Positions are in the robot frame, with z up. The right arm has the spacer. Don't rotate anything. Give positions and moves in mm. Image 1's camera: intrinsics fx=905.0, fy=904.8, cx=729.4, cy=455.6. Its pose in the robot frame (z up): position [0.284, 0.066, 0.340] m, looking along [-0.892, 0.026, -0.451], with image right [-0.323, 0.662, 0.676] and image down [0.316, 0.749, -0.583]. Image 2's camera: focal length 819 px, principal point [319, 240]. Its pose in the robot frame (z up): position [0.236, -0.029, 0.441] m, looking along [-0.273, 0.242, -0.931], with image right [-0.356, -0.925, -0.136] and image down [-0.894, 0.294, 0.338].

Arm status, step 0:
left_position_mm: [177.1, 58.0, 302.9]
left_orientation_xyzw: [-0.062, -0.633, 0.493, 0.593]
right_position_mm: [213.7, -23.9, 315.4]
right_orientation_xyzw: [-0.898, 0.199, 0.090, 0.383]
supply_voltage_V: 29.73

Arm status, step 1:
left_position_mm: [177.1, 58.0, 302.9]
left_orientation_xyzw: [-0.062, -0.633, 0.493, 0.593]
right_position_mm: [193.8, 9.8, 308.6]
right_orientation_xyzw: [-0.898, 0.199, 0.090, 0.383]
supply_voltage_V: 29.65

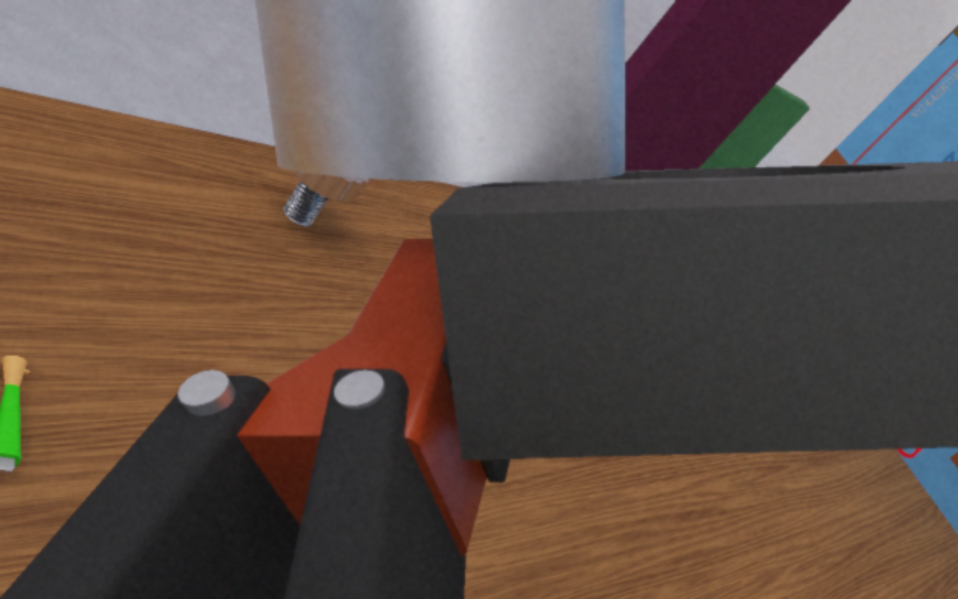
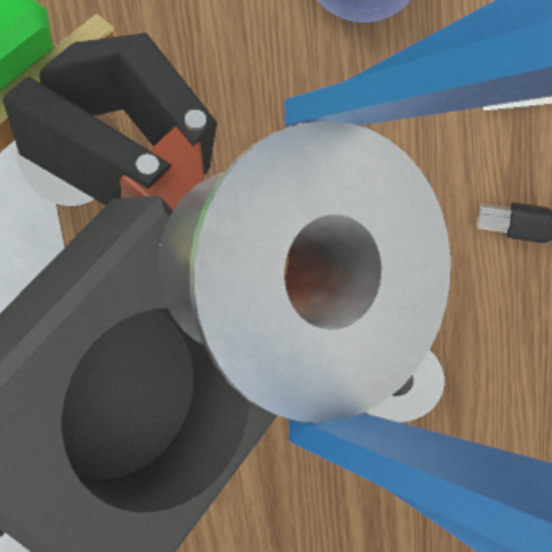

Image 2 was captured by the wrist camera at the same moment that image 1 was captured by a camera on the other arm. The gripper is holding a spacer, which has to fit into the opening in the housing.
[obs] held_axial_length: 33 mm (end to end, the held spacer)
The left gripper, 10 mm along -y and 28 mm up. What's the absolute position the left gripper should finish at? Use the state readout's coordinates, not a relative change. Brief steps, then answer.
Now at [177.1, 58.0, 302.9]
Move by [0.0, -10.0, 28.0]
x: 177.1 + 0.0 = 177.1
y: 58.0 - 10.0 = 48.0
z: 302.9 + 28.0 = 330.9
Final answer: [177.1, 48.0, 330.9]

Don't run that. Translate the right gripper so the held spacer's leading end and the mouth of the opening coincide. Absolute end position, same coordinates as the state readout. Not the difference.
[176.8, 29.7, 327.8]
